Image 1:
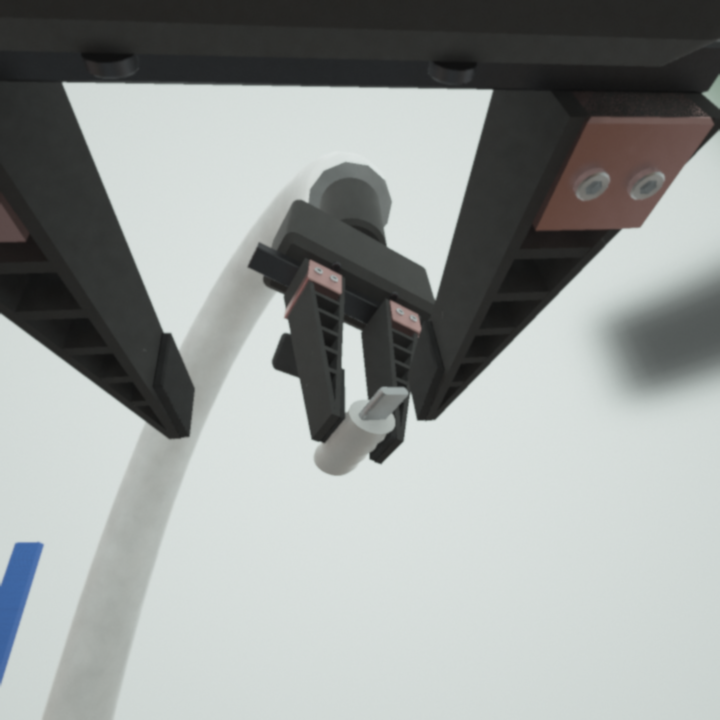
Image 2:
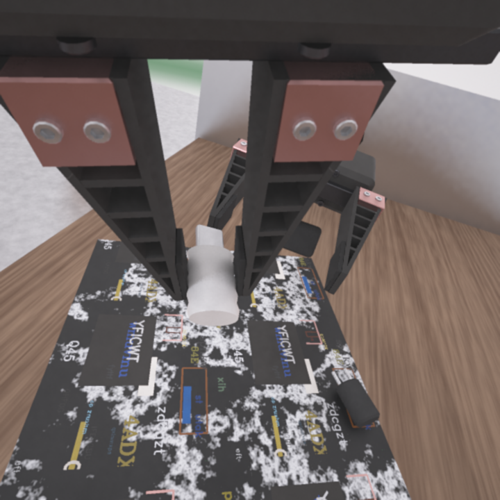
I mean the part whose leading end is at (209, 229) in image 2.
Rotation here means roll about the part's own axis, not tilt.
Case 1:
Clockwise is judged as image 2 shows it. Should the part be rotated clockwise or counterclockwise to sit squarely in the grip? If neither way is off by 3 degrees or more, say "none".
counterclockwise

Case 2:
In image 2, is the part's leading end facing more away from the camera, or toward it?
away

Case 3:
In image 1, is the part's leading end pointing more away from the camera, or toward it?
toward
